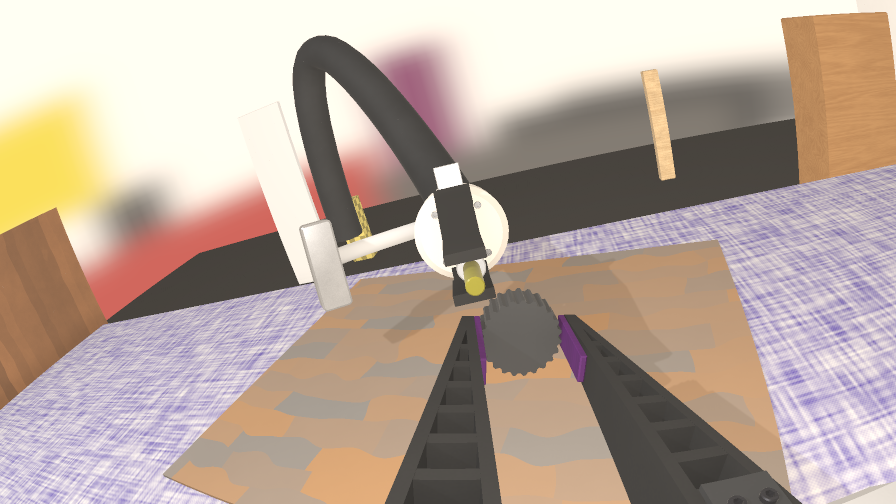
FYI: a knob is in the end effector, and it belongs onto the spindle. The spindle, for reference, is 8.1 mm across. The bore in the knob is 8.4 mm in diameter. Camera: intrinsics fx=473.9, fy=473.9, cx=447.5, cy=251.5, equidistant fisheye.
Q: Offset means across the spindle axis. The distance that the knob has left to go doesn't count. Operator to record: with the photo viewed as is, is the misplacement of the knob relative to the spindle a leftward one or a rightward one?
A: Rightward
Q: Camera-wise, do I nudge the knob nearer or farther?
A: nearer
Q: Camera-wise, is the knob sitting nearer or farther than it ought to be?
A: farther
